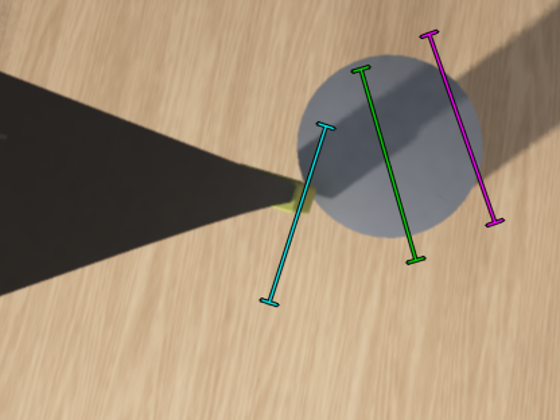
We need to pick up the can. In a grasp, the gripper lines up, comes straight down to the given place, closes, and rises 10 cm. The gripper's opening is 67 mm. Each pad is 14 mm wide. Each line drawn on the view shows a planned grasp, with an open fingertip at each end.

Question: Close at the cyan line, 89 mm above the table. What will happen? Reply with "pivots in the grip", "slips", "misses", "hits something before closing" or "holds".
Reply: hits something before closing
